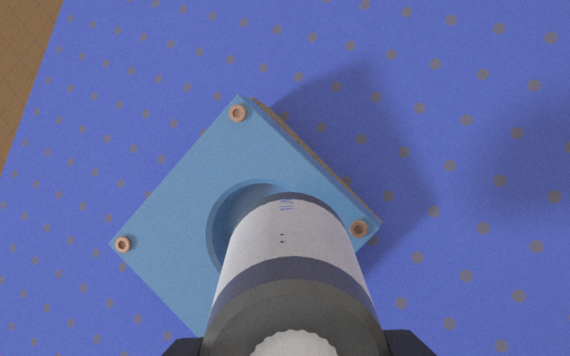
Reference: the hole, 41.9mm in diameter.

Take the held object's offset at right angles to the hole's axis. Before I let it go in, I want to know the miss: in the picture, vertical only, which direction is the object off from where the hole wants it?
Up
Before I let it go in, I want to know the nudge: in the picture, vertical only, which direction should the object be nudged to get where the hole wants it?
Down
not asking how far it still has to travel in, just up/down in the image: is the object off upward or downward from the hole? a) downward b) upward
b
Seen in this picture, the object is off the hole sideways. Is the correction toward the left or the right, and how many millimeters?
Toward the left, 18 mm
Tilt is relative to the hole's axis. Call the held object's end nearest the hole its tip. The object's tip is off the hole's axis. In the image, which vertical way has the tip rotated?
Up
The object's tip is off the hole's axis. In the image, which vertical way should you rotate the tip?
Down
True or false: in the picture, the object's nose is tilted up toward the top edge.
True
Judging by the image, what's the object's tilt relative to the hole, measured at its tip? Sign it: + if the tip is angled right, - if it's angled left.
-12°
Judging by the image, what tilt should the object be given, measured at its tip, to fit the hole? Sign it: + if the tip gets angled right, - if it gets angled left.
12°
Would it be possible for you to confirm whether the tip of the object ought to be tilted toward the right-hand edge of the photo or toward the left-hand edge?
It ought to be tilted toward the right-hand edge.
